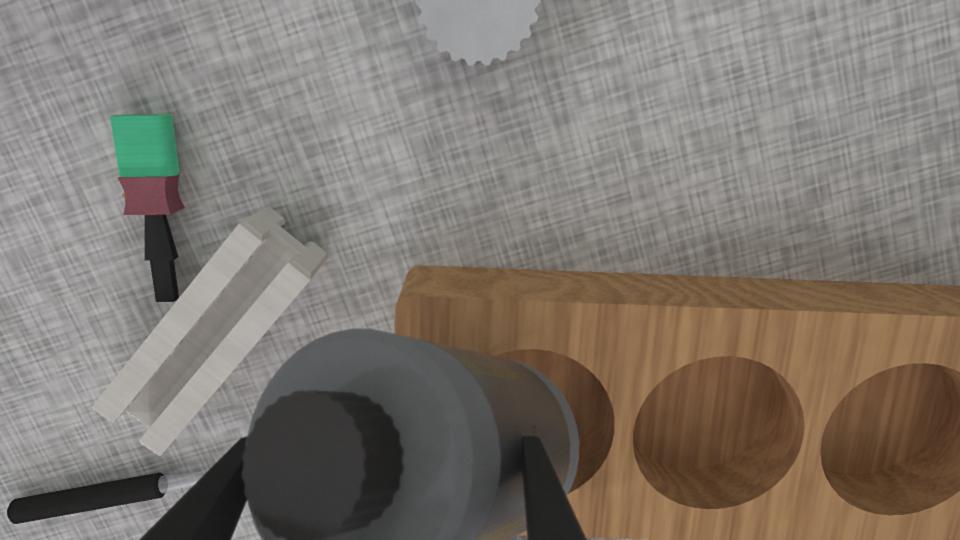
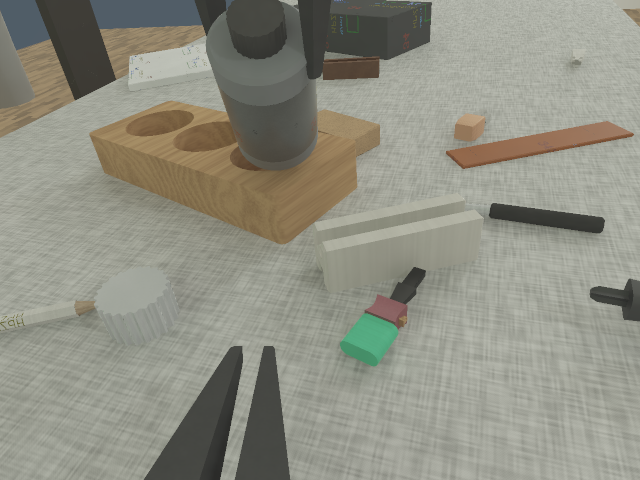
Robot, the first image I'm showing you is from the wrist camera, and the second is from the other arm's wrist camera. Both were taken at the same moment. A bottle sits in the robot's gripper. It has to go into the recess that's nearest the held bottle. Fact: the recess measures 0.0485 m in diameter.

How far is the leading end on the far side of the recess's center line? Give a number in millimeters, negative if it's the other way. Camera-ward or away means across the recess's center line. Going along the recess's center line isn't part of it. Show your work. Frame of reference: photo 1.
Photo 1: leading end at [497, 444], recess at [528, 428]
Photo 2: leading end at [277, 136], recess at [270, 151]
Let g be the gap along the axis, d the offset away from photo 1's camera, and s the offset to the right in photo 1
s ≈ -8.9 mm
In photo 1 it looks 3.0 mm out along the axis: 0.49 g + 0.87 d + 0.04 s = 3.0
In photo 2 it looks 7.7 mm out along the axis: 0.91 g + 0.32 d + 0.25 s = 7.7
Solving: g = 11.9 mm, d = -2.8 mm
Answer: -2.8
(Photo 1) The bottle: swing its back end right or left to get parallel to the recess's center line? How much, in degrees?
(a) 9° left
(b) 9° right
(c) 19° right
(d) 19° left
c
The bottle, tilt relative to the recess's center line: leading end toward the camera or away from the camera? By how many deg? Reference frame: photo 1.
30° away
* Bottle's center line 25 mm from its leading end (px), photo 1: [460, 448]
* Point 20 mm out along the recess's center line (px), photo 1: [534, 467]
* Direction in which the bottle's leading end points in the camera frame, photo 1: [0.37, 0.19, 0.91]
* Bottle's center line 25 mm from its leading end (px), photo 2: [272, 109]
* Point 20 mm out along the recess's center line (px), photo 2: [265, 118]
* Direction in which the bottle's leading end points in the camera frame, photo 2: [0.03, 0.34, 0.94]
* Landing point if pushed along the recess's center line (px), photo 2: [280, 155]
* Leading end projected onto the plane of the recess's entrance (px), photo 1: [496, 422]
